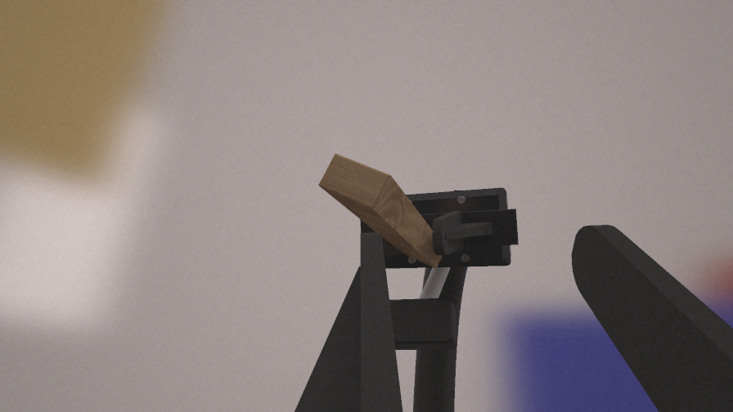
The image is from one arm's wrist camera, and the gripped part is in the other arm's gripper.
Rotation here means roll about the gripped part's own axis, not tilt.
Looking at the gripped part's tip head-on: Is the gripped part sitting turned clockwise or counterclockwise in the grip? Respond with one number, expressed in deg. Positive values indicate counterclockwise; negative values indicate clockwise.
-26
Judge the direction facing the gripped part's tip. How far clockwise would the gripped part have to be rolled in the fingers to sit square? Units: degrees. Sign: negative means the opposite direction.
-26
